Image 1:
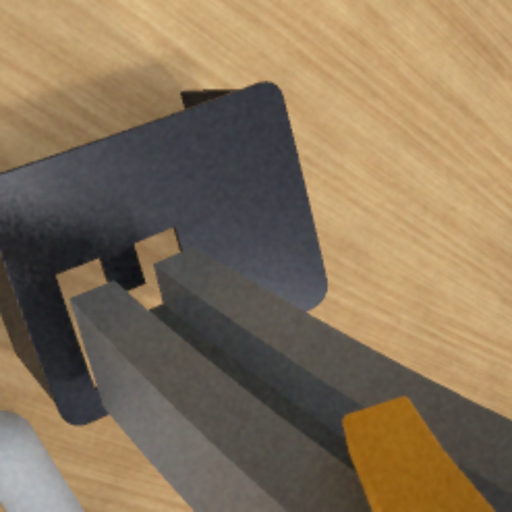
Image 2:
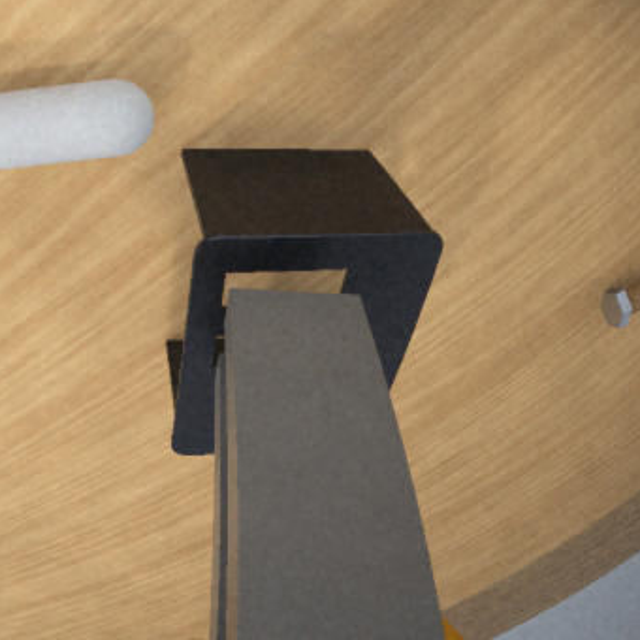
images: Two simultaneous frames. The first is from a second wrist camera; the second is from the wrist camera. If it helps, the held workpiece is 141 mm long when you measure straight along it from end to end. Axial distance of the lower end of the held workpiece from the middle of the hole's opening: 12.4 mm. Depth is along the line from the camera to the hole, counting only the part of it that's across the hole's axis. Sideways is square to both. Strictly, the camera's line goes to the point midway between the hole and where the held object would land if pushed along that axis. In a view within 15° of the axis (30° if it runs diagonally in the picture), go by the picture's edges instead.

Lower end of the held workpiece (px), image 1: (148, 328)
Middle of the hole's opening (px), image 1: (136, 309)
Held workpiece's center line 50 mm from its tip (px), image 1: (247, 413)
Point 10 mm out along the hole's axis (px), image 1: (150, 318)
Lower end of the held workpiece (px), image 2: (284, 341)
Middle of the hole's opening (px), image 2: (278, 321)
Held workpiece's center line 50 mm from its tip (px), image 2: (300, 473)
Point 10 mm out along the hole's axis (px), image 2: (286, 341)
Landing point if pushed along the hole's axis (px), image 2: (275, 315)
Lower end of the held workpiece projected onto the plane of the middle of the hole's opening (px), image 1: (130, 317)
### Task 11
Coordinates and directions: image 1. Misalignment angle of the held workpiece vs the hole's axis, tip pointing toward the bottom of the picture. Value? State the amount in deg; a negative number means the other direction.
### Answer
-8
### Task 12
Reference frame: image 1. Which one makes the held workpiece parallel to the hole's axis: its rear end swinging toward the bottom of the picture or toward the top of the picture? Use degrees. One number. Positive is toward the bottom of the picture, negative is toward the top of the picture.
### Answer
-8
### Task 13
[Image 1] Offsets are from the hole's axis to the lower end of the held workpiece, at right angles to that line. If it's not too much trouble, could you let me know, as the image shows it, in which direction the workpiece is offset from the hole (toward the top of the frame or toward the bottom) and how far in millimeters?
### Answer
Toward the bottom of the frame, 2.2 mm
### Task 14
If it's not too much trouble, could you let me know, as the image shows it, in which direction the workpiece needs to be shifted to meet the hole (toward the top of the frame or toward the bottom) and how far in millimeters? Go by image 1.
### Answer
Toward the top of the frame, 2.2 mm
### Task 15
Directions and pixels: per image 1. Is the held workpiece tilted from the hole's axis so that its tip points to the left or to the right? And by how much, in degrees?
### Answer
Left, 1 degree
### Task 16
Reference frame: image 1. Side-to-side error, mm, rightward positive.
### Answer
-1.8 mm
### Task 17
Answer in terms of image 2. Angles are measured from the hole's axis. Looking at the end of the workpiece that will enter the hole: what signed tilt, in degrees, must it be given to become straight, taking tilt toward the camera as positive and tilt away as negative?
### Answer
4°
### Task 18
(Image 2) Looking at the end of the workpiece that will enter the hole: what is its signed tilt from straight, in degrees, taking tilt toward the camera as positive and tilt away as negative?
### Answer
-4°
